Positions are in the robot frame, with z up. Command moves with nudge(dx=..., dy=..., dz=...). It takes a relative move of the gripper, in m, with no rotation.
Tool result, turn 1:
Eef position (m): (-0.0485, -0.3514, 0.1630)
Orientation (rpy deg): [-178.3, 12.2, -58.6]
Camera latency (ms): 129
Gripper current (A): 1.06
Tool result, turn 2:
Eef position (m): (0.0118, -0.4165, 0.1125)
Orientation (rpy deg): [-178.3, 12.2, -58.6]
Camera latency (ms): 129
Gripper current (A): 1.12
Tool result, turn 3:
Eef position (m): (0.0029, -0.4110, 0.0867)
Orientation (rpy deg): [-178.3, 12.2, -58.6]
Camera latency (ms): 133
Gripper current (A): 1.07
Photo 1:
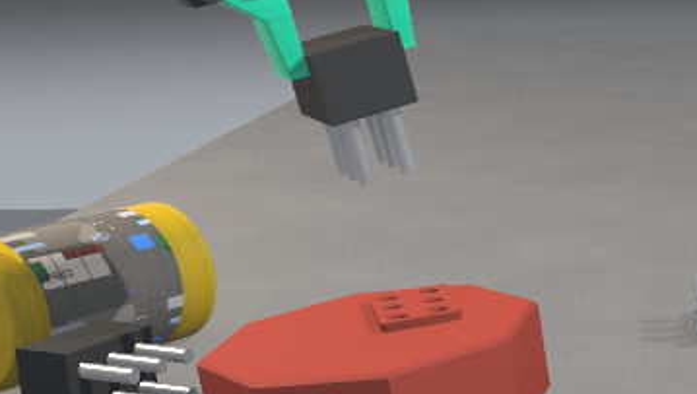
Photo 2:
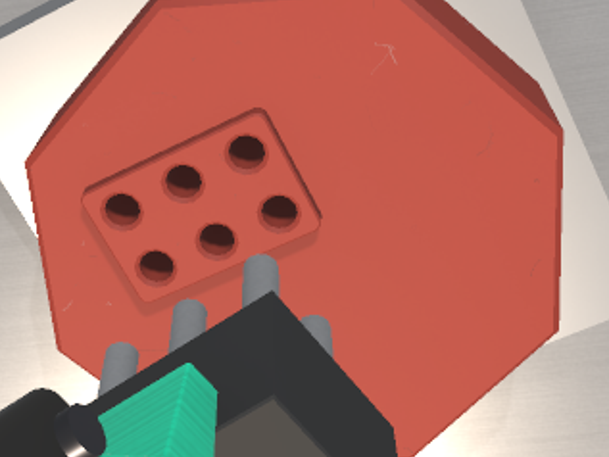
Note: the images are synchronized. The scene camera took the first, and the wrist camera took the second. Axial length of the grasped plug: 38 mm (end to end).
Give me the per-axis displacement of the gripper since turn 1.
(0.0514, -0.0596, -0.0763)
